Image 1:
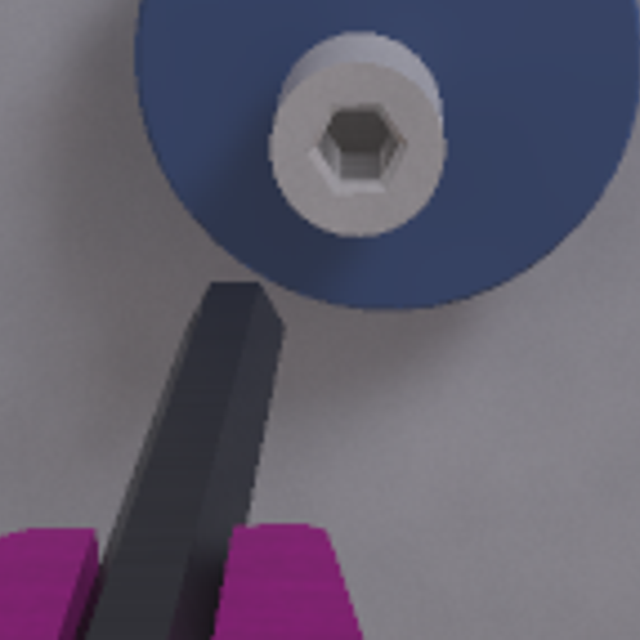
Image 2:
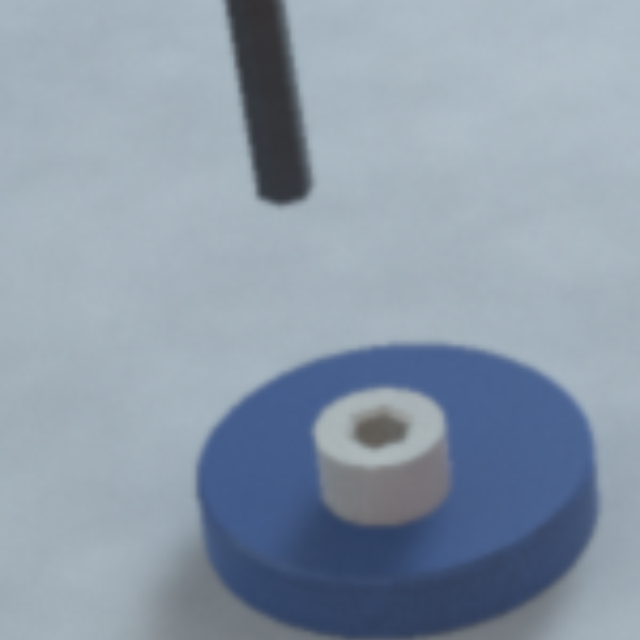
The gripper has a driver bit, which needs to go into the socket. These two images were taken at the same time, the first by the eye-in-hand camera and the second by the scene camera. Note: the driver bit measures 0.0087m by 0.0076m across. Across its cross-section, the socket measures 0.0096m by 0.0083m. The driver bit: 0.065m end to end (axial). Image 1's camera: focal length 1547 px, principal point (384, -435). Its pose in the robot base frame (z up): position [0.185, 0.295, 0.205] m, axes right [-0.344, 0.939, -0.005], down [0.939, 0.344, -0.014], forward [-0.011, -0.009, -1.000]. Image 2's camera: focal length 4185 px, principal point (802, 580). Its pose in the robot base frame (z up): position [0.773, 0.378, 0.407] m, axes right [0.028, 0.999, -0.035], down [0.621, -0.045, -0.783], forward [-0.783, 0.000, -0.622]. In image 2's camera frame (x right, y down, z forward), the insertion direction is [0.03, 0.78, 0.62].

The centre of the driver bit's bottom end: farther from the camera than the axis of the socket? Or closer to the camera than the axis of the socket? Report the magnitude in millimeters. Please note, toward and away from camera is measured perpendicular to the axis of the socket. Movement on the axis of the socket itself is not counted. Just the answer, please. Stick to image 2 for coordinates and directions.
closer, 1.2 mm
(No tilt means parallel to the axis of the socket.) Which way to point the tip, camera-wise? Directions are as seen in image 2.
Away from the camera.
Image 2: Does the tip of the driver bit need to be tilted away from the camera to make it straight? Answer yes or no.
yes
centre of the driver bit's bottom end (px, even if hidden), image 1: (236, 325)
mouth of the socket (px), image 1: (357, 148)
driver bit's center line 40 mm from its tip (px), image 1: (167, 571)
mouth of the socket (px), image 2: (379, 427)
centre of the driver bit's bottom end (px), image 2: (286, 194)
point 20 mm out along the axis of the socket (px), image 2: (366, 321)
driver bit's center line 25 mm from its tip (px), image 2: (261, 42)
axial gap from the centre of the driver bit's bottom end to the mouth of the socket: 45.1 mm
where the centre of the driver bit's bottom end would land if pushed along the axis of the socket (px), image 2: (318, 439)
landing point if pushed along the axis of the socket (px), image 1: (275, 140)
